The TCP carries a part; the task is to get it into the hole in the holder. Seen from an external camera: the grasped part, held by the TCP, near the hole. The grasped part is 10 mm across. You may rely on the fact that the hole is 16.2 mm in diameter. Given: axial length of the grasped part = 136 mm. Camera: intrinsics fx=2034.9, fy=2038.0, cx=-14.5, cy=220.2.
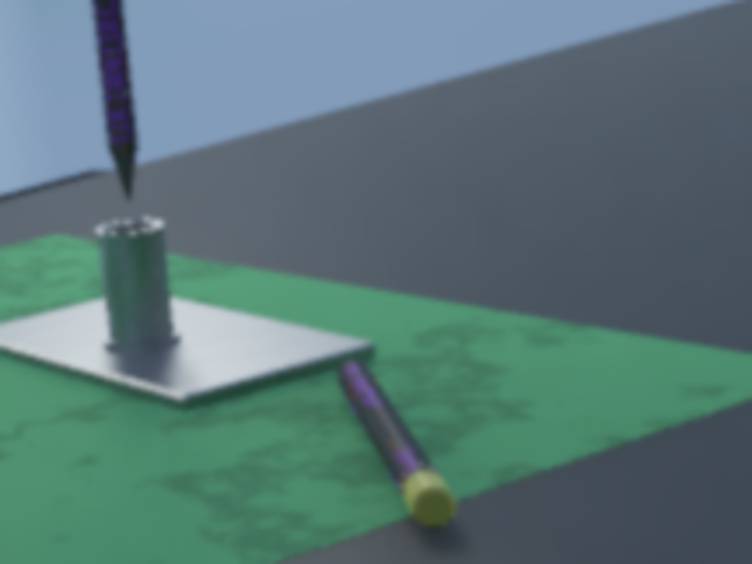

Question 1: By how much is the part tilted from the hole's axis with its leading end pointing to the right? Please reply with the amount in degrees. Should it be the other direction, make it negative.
0
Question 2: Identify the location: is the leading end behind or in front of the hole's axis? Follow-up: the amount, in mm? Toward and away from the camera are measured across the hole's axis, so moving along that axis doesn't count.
Can't tell exactly from this view: somewhere between 1 mm behind and 26 mm behind. I'd look again from closer, or from another side.
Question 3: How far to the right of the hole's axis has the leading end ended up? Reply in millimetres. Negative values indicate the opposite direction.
1
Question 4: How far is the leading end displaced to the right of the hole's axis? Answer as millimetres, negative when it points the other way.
1
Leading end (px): (129, 201)
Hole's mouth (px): (129, 226)
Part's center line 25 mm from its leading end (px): (120, 124)
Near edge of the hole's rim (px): (130, 231)
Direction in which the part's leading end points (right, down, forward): [0.12, 0.98, 0.17]
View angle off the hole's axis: 80 degrees
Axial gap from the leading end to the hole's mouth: 7 mm
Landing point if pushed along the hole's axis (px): (131, 222)
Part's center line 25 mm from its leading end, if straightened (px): (120, 124)
